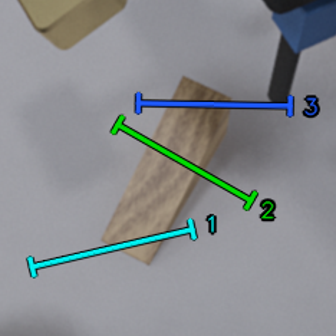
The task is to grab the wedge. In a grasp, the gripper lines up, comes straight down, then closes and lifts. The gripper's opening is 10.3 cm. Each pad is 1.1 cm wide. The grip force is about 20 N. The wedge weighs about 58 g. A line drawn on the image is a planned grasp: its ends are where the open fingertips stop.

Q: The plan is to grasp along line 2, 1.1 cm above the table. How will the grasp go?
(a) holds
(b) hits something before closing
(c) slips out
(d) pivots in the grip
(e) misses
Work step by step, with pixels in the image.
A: Open fingertips: (117, 124) and (250, 200)
Way in: clear.
The fingers overlap it by 2.3 cm from their tips.
Width at the pads: 3.4 cm
Once gripped, the pads press on it head-on.
Weight: about 58 g
Center of mass: (177, 155), 0.0 cm horizontally from the middle of where it's gripped
The pads can hold that.
Answer: a
